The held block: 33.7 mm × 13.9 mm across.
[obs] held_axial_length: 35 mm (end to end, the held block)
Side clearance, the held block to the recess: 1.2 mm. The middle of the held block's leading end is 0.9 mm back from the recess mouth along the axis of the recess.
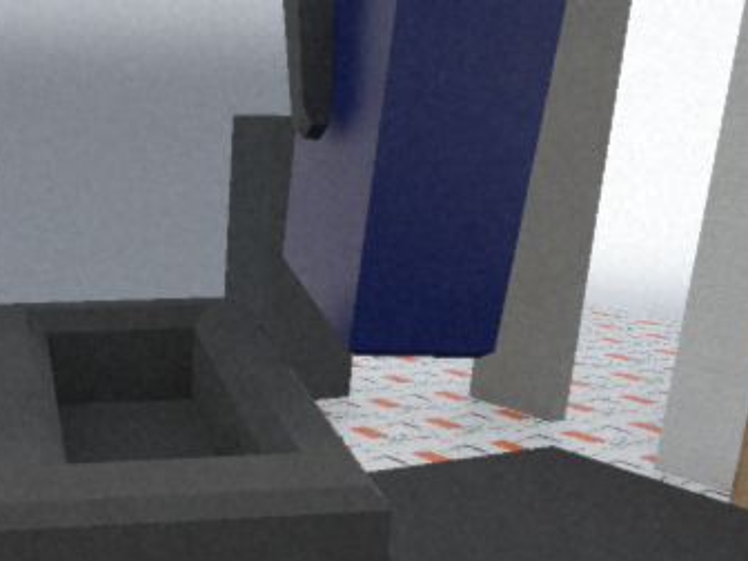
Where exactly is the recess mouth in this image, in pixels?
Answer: (141, 370)
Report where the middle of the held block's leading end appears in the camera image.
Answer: (374, 307)
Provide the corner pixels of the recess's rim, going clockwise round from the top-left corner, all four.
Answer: (45, 314), (194, 309), (269, 444), (67, 453)
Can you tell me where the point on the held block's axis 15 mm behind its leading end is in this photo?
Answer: (396, 161)
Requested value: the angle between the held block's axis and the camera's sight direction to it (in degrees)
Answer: 74
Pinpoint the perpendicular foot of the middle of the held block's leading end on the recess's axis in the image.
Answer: (141, 360)
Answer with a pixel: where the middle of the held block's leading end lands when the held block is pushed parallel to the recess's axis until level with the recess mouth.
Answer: (373, 315)
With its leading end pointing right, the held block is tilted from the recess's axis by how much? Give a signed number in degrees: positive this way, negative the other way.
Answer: -2
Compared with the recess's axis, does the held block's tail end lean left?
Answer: No
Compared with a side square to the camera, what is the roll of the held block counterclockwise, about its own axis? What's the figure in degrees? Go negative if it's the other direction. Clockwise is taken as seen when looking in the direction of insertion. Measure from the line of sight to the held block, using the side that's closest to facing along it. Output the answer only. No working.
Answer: 17
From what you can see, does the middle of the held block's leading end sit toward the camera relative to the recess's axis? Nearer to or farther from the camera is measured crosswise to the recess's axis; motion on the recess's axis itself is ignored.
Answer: No
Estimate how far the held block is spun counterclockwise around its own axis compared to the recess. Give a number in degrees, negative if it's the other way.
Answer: -3
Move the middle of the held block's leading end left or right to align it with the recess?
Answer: Left
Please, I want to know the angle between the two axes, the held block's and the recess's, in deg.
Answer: 2
